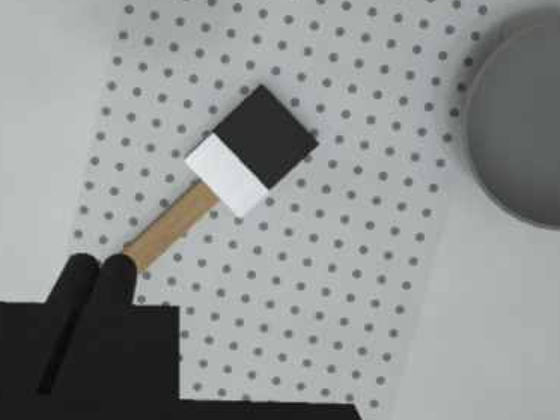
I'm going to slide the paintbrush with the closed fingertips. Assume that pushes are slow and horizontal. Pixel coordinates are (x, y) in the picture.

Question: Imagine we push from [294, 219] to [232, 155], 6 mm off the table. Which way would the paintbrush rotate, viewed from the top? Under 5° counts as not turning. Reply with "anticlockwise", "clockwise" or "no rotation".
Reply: anticlockwise
